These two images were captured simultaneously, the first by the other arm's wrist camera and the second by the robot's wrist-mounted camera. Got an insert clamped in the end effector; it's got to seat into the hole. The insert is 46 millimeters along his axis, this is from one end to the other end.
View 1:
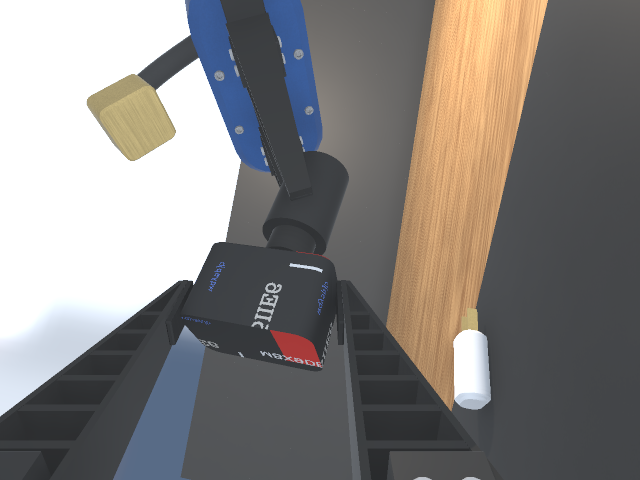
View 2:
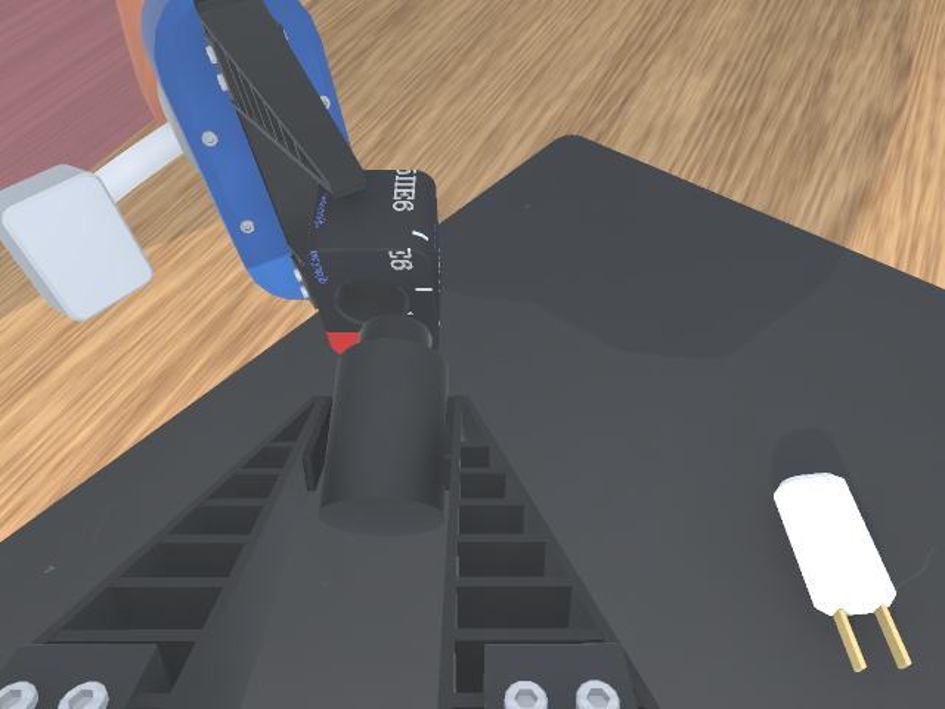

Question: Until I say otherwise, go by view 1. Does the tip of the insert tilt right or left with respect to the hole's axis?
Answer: Left
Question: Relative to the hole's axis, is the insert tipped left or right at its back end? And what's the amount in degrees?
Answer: 2° right
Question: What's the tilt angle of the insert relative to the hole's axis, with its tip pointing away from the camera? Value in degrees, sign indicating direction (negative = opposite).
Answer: 1
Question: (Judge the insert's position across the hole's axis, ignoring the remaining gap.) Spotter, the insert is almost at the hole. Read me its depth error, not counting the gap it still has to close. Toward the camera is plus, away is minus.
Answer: -5.4 mm
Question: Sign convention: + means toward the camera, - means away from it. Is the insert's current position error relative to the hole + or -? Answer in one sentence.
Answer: The error is -.
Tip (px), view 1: (285, 259)
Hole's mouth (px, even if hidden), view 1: (271, 269)
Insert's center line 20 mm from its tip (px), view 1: (302, 219)
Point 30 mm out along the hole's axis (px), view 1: (294, 205)
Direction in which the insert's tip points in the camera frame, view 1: [-0.28, 0.79, -0.54]
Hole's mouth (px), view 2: (371, 303)
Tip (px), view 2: (395, 335)
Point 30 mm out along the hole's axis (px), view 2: (360, 407)
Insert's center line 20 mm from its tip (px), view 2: (390, 407)
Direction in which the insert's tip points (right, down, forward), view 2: [-0.01, -0.85, 0.53]
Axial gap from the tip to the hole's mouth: 8.6 mm
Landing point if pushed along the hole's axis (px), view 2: (398, 307)
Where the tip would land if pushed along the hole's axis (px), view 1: (279, 279)
